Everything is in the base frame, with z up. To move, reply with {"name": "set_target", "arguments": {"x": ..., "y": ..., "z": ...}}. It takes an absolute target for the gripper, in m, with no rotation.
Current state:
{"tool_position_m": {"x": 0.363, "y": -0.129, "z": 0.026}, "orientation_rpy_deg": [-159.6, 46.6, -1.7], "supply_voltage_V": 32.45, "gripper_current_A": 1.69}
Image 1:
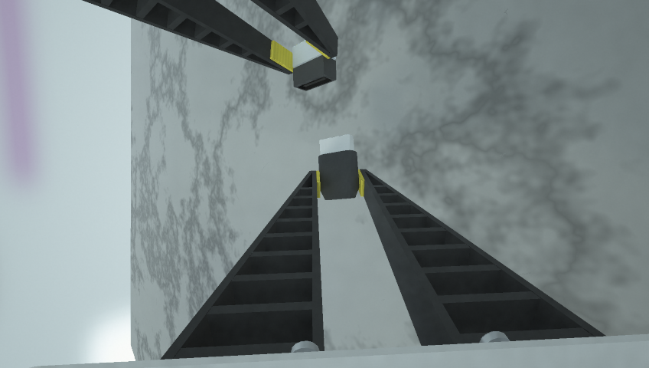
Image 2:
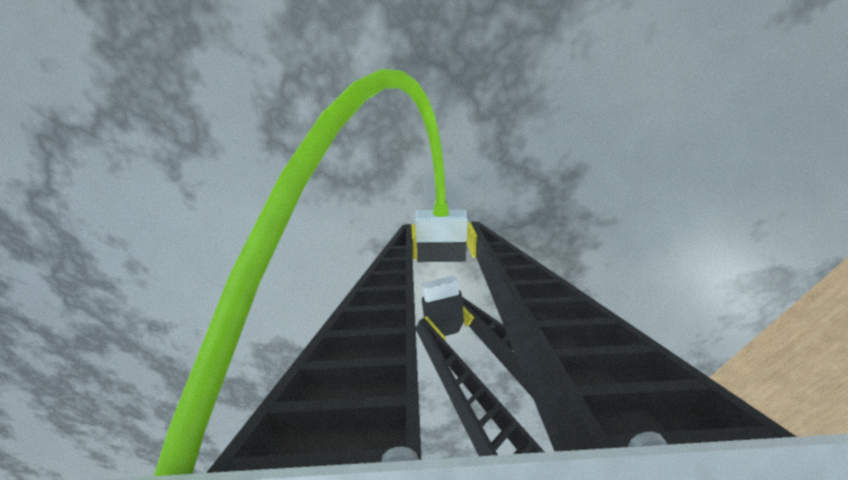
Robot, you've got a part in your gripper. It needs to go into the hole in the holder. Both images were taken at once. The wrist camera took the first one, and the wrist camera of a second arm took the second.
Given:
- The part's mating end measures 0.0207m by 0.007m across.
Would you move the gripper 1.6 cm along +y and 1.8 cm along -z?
{"name": "set_target", "arguments": {"x": 0.363, "y": -0.113, "z": 0.008}}
